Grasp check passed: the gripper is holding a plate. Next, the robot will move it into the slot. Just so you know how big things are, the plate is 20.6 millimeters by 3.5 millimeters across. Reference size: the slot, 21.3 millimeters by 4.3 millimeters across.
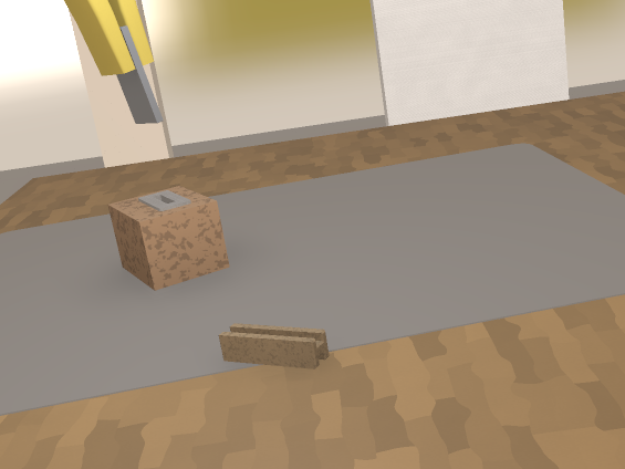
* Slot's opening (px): (163, 199)
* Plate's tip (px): (149, 122)
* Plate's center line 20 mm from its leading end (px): (133, 82)
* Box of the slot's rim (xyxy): [152, 194, 175, 203]
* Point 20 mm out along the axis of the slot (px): (155, 159)
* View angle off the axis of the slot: 76.9°
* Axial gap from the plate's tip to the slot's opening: 38 mm
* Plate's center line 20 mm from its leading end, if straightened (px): (140, 80)
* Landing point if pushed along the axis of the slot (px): (165, 199)
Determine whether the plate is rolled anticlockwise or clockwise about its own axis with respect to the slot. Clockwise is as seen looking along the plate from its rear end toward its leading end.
Anticlockwise
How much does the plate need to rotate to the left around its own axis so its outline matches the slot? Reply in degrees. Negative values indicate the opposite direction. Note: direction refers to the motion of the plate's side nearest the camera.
12.2
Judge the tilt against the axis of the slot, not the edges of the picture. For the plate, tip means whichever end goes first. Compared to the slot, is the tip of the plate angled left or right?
Right.
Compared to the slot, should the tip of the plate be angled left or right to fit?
Left.
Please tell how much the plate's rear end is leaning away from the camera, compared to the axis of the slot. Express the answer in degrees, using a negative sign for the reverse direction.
-1.7
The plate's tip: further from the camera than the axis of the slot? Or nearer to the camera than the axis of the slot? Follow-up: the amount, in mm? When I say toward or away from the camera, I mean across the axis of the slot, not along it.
Unclear from this view: probably between 7 mm nearer and 3 mm further. I'd look again from closer, or from another side.
